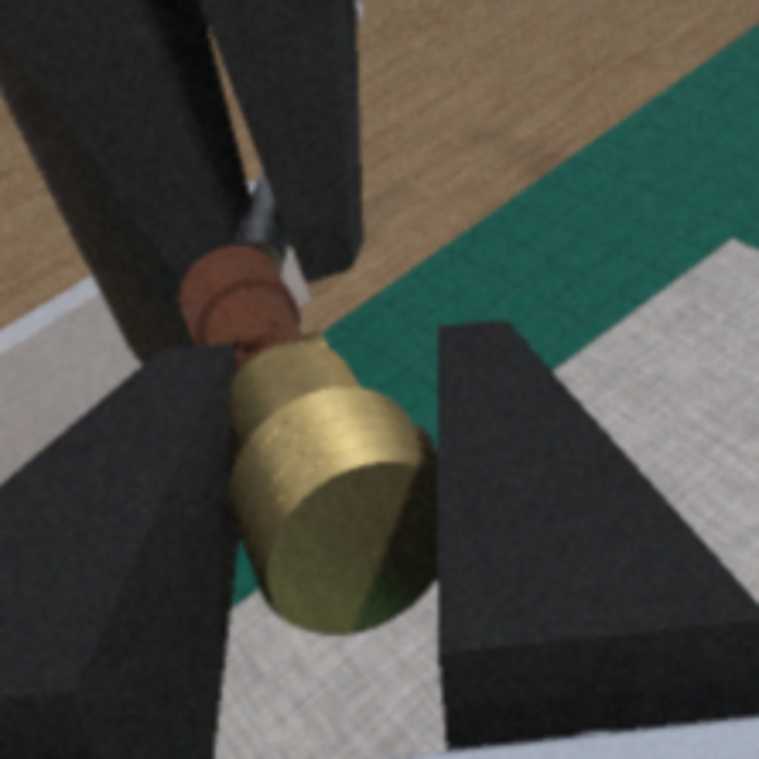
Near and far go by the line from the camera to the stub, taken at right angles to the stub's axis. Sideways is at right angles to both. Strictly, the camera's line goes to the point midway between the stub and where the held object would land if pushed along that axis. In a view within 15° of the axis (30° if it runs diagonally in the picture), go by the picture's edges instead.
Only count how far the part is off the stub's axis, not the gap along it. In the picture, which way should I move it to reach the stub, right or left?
right

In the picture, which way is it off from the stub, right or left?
left

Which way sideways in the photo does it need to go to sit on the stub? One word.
right

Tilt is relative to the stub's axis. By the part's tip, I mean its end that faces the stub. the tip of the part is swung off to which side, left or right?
left

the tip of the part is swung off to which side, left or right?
left
